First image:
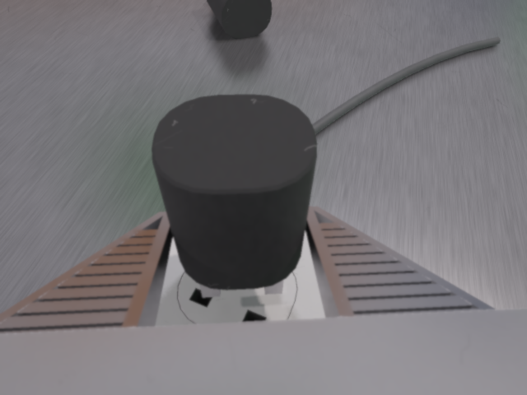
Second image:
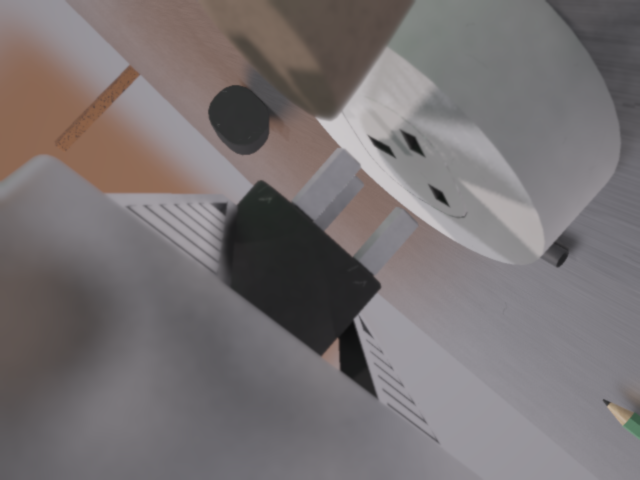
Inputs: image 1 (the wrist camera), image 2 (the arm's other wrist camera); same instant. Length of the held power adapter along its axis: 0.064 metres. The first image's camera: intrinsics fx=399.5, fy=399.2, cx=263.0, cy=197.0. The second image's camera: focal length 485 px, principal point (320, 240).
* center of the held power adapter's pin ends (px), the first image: (241, 267)
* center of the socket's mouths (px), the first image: (238, 287)
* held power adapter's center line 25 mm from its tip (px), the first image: (239, 228)
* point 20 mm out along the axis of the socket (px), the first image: (238, 261)
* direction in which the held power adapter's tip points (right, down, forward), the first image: [-0.01, 0.65, 0.76]
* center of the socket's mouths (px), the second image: (400, 156)
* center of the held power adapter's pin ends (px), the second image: (365, 181)
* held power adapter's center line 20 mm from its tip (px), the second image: (315, 238)
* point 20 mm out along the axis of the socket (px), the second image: (348, 213)
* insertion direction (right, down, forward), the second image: [0.68, -0.73, 0.05]
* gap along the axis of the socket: 11 mm
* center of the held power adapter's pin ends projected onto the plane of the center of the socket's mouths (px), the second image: (392, 152)
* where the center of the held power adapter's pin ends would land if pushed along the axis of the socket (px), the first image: (241, 281)

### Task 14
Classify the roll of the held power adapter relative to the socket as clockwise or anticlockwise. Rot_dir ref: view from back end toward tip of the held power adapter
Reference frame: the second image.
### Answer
anticlockwise

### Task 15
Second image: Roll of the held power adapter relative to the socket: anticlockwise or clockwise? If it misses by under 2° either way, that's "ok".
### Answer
anticlockwise

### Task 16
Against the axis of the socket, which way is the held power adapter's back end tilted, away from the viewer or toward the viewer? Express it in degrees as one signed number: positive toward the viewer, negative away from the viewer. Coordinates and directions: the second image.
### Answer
-1.8

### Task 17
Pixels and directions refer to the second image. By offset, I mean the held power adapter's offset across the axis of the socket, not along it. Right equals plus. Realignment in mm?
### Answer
2 mm

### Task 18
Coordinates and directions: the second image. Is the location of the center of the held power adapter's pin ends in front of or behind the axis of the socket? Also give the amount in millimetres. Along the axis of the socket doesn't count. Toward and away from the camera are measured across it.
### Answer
2 mm behind

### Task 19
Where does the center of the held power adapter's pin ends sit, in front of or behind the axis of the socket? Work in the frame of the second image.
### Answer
behind

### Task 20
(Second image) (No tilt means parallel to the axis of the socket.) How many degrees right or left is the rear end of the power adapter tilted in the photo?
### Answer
1.7° right.

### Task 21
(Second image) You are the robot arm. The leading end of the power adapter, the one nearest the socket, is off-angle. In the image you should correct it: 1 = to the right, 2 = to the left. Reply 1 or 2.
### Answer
1

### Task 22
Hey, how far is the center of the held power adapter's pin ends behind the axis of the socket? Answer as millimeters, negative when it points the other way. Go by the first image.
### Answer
3

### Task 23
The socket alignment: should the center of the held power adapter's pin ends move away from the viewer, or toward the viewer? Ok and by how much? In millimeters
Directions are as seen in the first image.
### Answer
3 mm toward

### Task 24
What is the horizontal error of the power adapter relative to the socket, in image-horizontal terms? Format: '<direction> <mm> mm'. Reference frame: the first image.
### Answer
right 1 mm

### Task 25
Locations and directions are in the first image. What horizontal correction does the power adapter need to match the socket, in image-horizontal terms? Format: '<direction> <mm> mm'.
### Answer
left 1 mm

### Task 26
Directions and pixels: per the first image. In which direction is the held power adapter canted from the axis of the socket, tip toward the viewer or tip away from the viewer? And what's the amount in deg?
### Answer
1.0° toward
